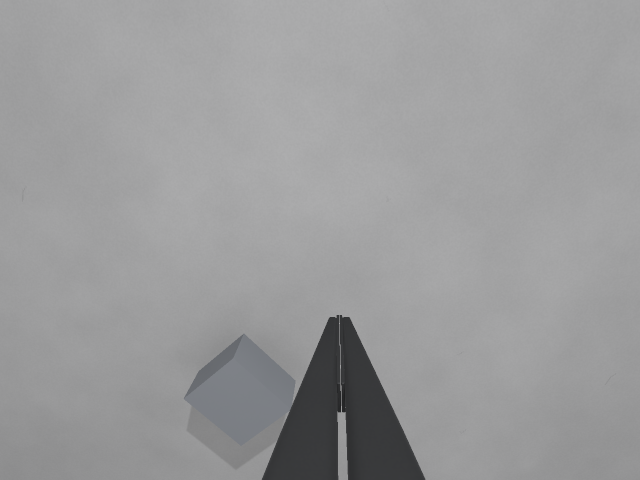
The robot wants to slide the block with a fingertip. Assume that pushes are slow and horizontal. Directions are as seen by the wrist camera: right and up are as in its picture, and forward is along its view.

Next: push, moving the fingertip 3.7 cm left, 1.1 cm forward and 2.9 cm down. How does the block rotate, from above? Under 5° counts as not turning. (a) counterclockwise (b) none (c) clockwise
b
